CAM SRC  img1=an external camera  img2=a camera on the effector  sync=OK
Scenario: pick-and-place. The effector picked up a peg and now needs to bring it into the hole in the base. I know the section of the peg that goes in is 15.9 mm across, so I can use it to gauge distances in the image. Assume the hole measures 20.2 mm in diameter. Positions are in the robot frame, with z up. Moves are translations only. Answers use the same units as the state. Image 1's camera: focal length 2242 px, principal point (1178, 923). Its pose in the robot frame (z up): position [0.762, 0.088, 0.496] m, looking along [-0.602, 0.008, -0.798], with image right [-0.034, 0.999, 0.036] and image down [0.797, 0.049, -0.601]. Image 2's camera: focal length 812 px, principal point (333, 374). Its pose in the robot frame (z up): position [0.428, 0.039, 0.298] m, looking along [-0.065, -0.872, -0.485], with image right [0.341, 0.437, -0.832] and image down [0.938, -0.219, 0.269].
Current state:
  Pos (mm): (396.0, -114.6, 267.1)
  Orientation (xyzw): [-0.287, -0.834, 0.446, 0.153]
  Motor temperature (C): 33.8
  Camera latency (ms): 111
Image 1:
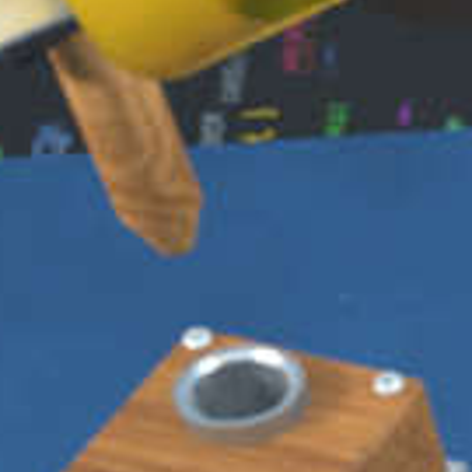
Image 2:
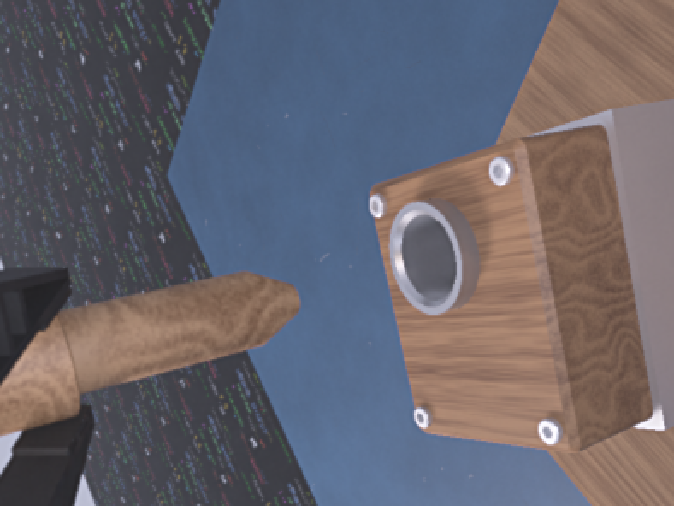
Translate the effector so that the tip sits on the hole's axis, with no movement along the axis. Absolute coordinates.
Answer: (395.0, -113.3, 267.1)
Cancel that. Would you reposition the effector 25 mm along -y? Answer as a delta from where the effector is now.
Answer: (0.0, -25.0, 0.0)
